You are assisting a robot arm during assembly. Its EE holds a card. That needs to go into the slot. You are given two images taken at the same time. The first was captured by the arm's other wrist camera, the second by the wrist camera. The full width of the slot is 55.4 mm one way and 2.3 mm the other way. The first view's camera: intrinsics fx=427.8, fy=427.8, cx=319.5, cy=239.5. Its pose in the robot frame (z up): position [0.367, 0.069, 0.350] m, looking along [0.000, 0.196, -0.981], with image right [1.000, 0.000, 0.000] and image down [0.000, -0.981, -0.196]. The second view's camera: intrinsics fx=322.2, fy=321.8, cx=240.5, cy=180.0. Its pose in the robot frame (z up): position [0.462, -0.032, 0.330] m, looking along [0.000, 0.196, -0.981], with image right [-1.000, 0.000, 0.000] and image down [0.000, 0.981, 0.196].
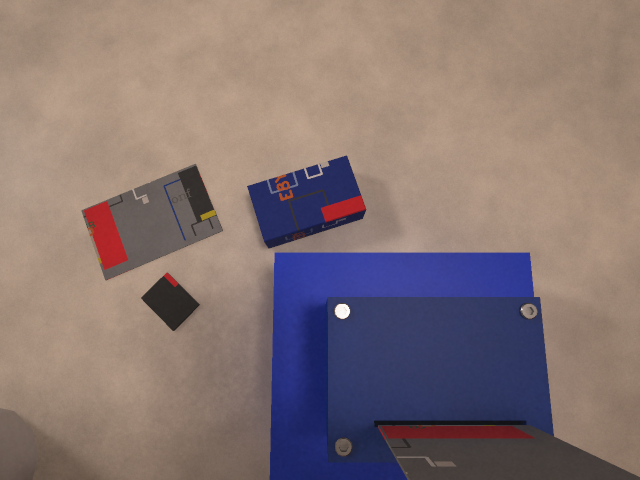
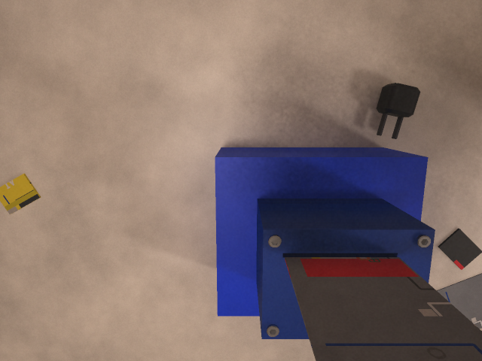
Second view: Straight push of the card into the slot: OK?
Yes. It's lined up and straight, so guide it straight in.
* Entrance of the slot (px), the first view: (450, 423)
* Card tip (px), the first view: (453, 426)
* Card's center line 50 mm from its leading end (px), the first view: (517, 473)
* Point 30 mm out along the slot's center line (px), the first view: (480, 446)
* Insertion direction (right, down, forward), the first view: [0.00, 0.20, 0.98]
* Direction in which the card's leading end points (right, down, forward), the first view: [0.00, 0.20, 0.98]
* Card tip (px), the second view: (341, 257)
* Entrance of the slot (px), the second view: (340, 255)
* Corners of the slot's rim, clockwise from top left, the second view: (282, 253), (397, 253), (396, 257), (282, 257)
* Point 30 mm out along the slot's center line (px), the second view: (363, 287)
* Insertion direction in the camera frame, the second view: [0.00, -0.20, 0.98]
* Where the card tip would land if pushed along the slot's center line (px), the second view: (339, 255)
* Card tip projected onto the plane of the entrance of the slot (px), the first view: (450, 424)
